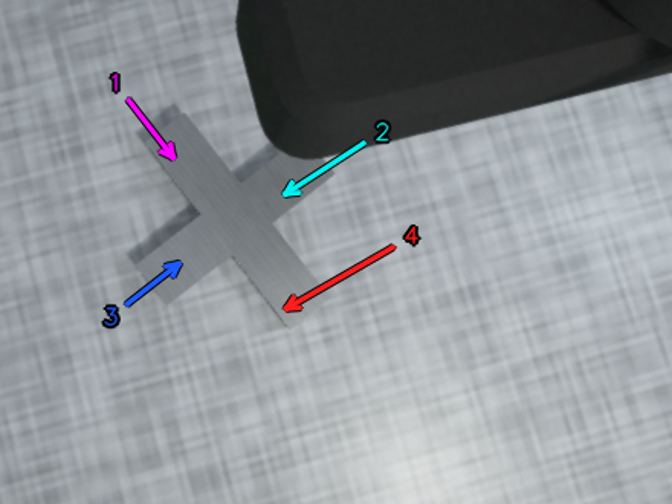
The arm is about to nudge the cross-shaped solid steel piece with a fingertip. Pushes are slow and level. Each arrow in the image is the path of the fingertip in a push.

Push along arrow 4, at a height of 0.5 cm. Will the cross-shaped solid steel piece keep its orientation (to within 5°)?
No

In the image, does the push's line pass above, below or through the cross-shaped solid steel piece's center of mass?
Below it

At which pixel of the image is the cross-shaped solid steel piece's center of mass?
[235, 219]

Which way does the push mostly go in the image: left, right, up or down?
left

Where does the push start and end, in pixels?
From [393, 247] to [286, 308]
